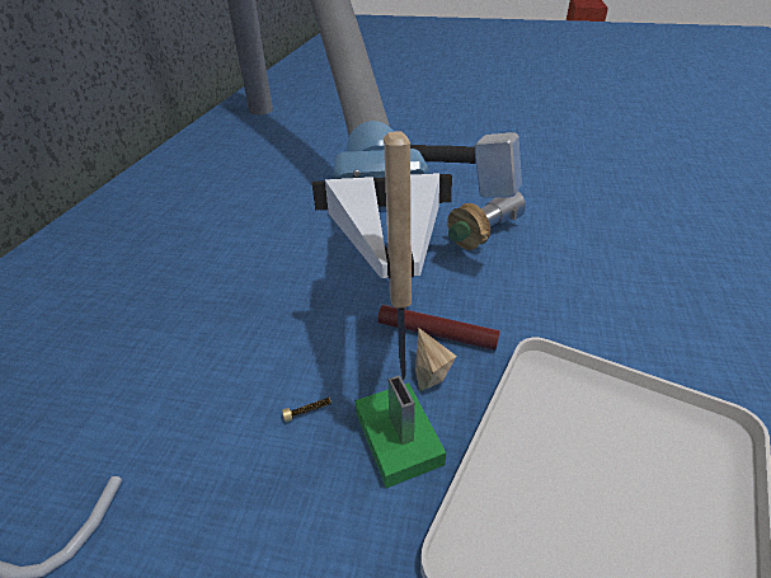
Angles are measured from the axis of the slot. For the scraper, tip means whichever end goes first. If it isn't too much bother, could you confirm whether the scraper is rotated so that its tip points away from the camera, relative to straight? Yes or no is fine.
No
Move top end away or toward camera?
toward
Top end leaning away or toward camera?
away
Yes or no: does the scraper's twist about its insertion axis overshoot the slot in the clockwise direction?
Yes
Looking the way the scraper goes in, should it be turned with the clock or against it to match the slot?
Against it
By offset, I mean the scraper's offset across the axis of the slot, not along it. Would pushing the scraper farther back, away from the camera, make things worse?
No
